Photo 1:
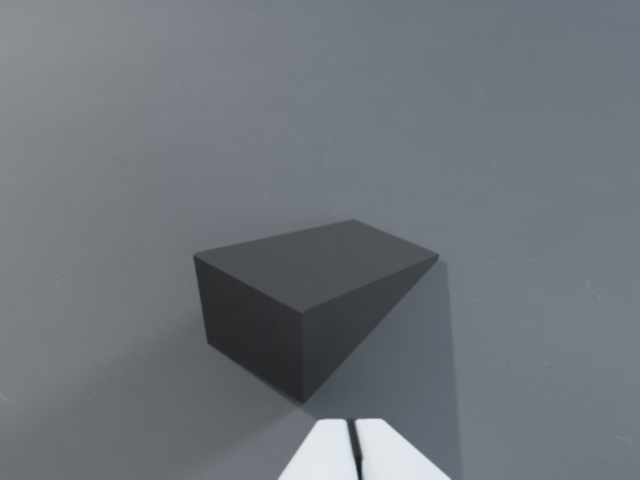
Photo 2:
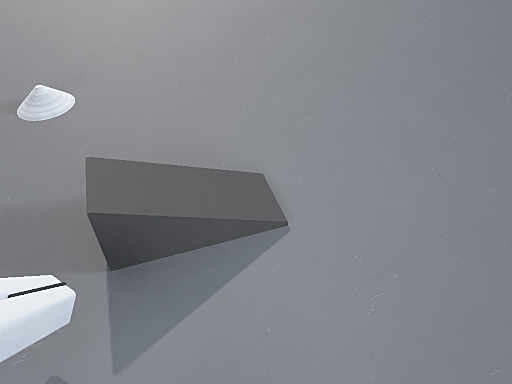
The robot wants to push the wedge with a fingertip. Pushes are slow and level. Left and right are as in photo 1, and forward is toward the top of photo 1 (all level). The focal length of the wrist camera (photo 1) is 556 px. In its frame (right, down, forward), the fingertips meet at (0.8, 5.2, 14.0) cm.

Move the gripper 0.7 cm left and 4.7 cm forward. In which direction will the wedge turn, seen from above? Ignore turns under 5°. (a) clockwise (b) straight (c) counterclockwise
a

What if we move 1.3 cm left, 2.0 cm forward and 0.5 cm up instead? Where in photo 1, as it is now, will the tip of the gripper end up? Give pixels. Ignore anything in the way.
(302, 370)
